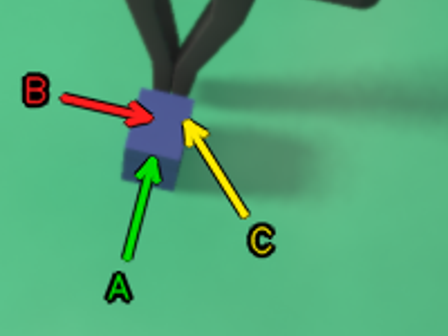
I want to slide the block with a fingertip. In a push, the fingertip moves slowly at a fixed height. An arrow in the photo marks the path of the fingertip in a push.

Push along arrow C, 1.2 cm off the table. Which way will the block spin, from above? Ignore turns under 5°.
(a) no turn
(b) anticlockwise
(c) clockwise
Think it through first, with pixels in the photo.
The push goes from (244, 214) to (187, 123).
In the photo, it goes mostly up.
The center of mass is at (157, 140).
The push's line passes right of the center of mass.
Pushing up, right of the center of mass, turns it counterclockwise.
Answer: b
